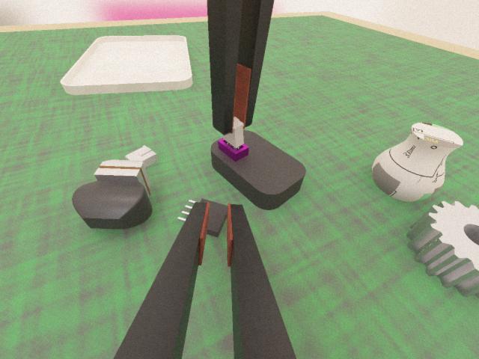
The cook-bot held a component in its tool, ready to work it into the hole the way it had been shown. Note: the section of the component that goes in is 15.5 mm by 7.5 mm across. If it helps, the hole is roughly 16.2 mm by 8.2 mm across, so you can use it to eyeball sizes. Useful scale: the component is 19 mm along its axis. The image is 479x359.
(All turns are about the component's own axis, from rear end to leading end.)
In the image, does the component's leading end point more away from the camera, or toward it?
away
